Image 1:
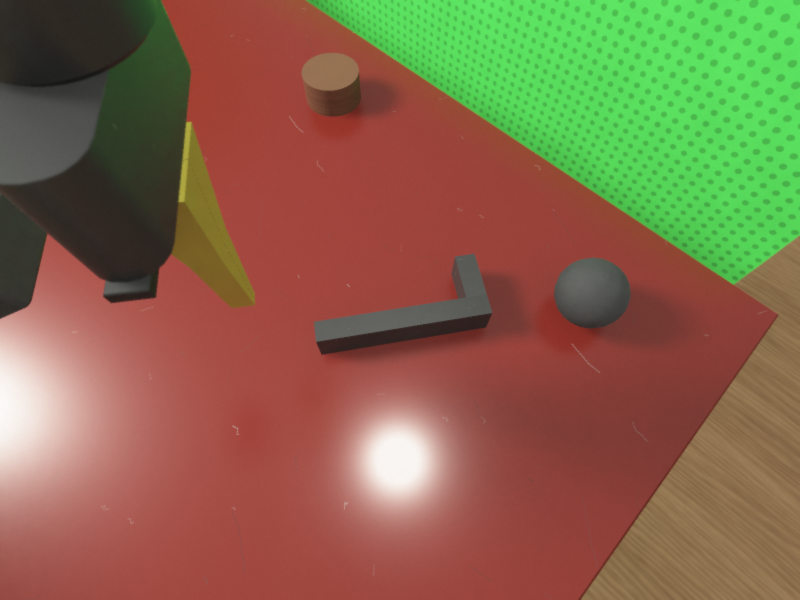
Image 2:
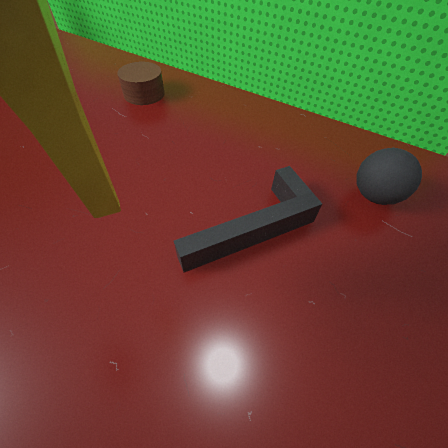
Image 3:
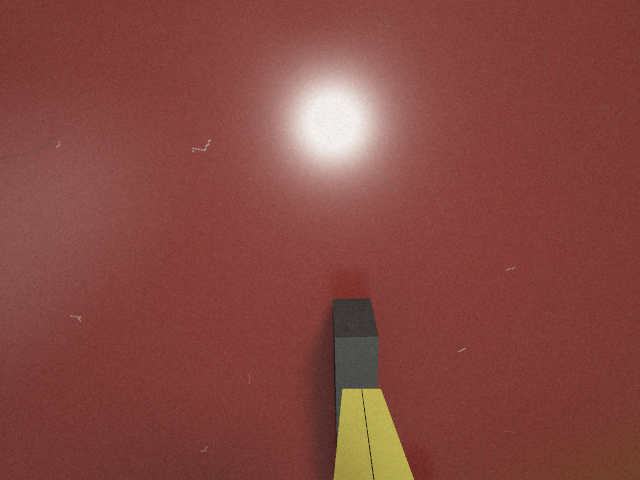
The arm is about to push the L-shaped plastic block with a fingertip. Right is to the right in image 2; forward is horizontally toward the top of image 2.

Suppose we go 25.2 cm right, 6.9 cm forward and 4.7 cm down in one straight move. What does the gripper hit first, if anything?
Nothing
